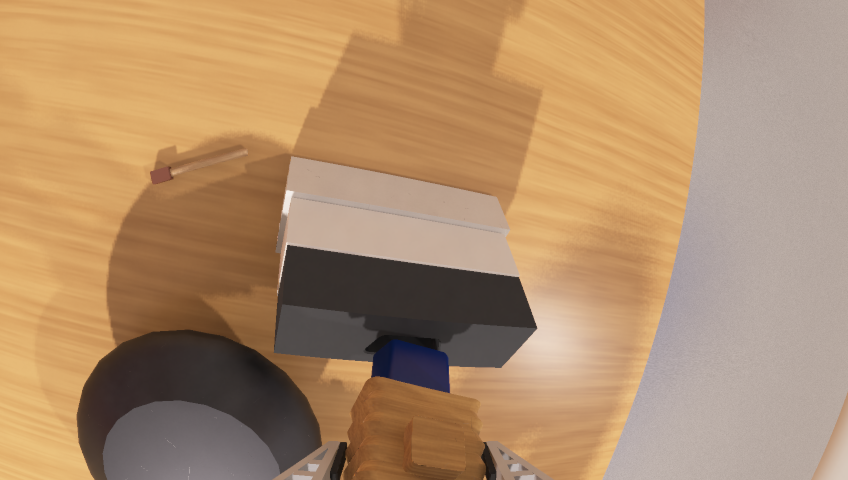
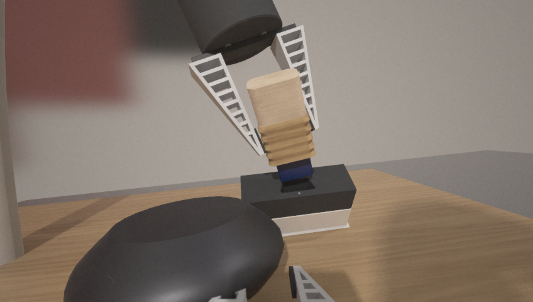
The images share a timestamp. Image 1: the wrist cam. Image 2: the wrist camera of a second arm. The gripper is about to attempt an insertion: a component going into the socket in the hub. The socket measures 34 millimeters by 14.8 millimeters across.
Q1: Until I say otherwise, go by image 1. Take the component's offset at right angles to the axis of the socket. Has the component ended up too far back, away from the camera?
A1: No
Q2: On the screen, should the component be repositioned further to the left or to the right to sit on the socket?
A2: It should be repositioned further to the left.
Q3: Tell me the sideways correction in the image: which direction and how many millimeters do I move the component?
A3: Left, 3 mm
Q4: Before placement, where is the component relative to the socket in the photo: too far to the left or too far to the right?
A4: It's too far to the right.
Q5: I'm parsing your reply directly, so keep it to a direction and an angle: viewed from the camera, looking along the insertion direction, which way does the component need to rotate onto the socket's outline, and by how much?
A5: counterclockwise 2°
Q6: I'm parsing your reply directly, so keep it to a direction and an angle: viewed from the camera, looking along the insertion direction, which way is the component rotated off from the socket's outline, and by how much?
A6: clockwise 2°
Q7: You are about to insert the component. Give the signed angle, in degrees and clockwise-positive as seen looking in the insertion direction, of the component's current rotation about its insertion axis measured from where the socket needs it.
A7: +2°
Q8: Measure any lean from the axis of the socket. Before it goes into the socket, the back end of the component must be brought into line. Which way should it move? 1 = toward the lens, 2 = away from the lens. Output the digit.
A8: 2
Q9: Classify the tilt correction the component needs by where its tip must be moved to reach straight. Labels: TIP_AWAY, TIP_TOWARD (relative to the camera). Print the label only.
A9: TIP_TOWARD
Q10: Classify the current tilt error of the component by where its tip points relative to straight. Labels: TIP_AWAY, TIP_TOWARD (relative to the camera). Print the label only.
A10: TIP_AWAY
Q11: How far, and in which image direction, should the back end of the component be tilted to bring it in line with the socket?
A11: 7° to the right
